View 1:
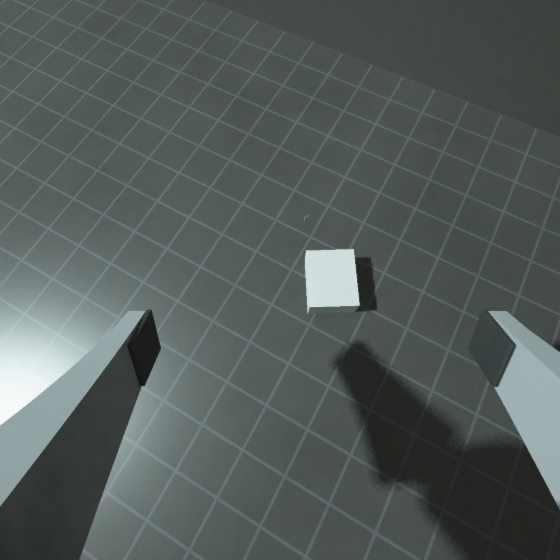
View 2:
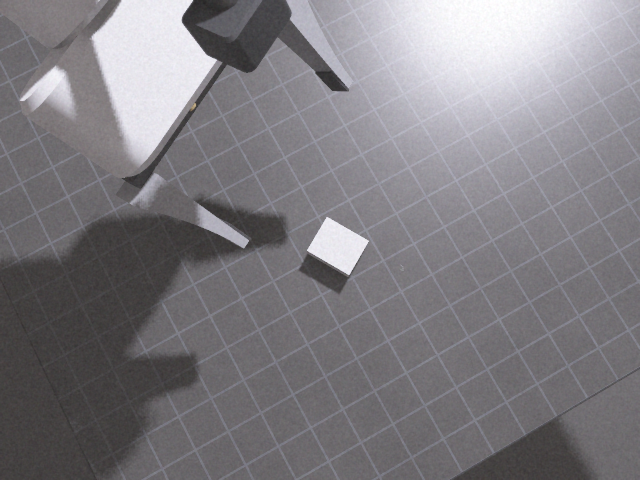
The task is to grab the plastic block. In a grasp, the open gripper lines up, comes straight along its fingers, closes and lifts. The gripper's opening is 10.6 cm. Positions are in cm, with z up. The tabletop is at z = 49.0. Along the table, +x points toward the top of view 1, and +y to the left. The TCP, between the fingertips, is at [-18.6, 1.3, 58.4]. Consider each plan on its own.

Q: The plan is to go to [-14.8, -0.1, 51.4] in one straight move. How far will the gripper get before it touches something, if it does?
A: All the way

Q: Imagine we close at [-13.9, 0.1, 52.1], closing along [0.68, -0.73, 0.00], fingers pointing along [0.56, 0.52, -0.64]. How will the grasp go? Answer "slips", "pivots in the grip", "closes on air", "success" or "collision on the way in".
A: closes on air

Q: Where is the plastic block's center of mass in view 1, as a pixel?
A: [330, 281]
